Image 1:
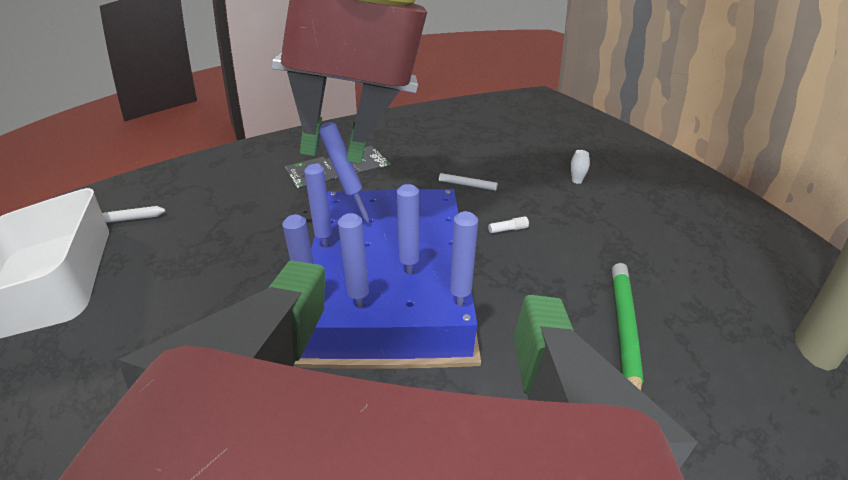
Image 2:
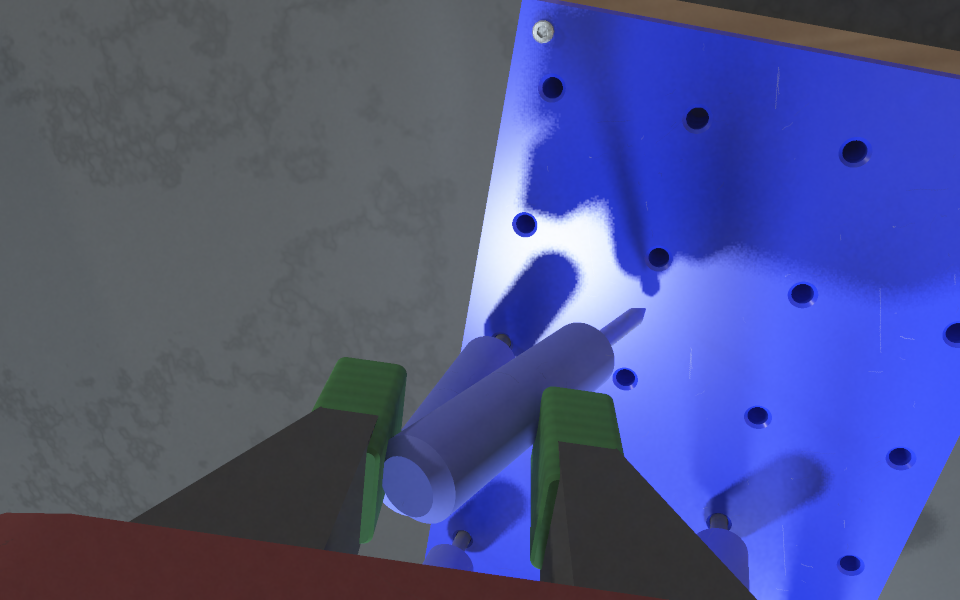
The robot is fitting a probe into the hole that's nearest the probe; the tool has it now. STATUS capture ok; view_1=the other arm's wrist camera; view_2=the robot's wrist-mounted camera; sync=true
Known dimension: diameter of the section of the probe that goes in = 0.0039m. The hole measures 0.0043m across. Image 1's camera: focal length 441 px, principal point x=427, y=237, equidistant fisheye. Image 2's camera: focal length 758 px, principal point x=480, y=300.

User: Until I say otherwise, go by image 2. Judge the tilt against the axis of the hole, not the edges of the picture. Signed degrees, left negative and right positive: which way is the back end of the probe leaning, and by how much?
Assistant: -16°

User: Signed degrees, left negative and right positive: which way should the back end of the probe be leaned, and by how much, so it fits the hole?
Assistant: +16°

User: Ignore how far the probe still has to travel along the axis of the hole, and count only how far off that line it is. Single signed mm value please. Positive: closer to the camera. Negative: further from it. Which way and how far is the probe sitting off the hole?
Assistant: -10.0

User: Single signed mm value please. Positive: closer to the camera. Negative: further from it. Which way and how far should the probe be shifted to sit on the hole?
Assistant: 10.0

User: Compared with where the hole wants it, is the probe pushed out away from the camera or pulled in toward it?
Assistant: Pushed out
